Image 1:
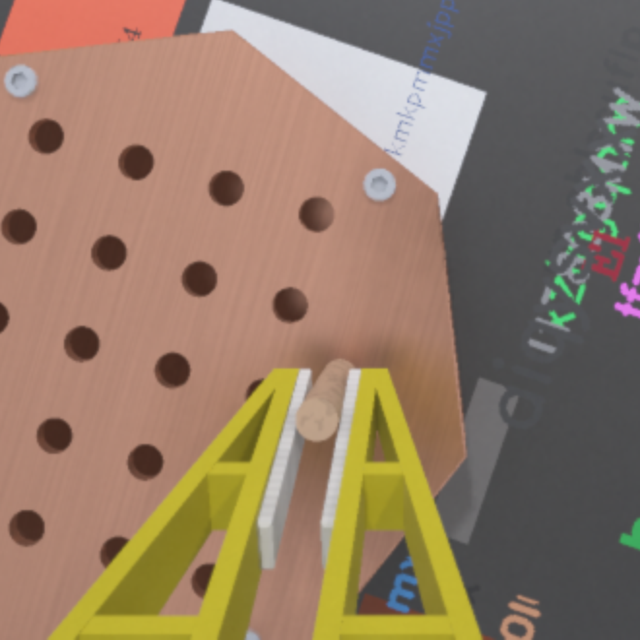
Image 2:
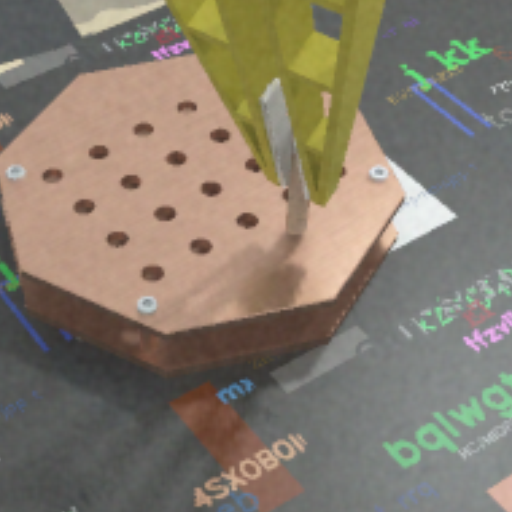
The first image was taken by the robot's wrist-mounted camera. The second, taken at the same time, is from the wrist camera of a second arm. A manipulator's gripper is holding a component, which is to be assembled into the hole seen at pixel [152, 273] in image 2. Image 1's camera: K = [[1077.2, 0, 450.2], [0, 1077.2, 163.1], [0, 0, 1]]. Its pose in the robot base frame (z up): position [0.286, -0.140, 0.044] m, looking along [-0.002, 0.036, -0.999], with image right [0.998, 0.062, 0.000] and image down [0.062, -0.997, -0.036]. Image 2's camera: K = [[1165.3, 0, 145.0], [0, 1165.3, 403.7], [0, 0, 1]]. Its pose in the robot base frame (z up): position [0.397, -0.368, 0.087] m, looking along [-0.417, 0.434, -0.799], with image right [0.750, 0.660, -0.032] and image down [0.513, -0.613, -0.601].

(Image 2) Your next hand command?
Shift the component 39 mm to the left and 17 mm nearer to the camera. Then push it straight in.
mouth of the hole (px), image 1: (209, 581)
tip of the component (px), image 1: (339, 376)
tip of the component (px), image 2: (296, 226)
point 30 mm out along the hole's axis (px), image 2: (149, 190)
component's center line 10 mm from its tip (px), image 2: (298, 200)
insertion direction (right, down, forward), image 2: [0.03, 0.60, 0.80]
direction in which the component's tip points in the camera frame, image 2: [0.03, 0.59, 0.81]
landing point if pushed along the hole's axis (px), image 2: (295, 232)
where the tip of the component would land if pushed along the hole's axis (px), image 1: (341, 374)
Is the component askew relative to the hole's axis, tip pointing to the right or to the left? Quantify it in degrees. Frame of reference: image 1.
1 deg left
